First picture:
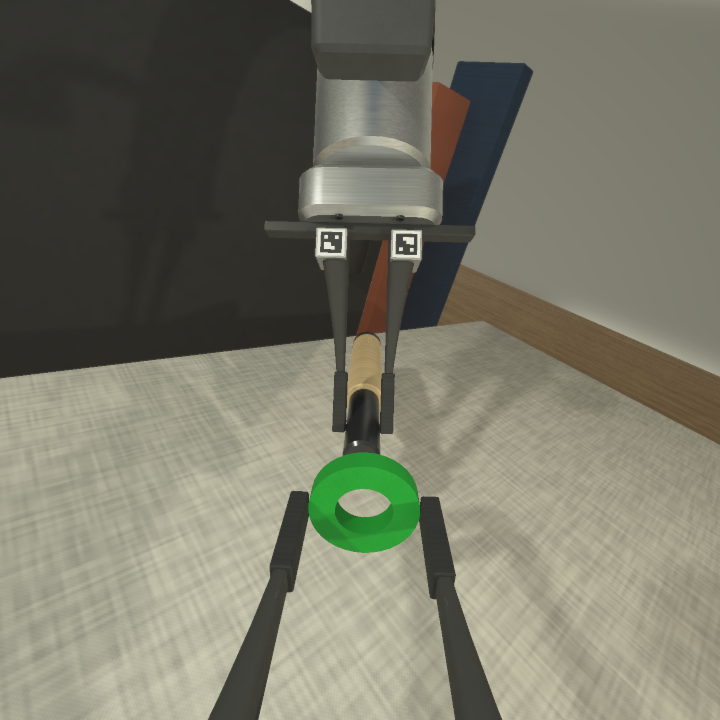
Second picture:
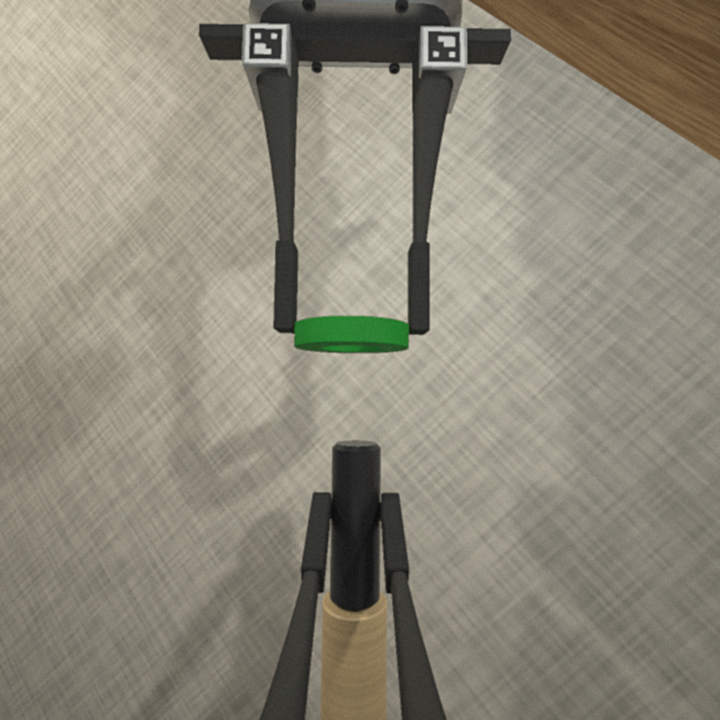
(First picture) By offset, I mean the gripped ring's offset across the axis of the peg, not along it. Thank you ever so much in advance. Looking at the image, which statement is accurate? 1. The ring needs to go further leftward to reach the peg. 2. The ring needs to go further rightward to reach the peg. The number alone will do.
1

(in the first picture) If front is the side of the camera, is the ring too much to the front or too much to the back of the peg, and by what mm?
Too much to the front, 9.4 mm.

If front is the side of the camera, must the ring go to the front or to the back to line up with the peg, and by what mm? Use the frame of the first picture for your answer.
To the back, 9.4 mm.

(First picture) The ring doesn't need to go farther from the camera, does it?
Yes, it does.
